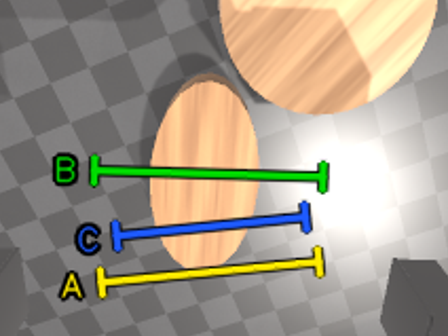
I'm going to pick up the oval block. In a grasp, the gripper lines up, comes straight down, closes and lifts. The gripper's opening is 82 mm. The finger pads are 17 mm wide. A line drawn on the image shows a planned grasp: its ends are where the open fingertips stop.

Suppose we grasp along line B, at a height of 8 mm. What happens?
It's held firmly, and lifts cleanly.
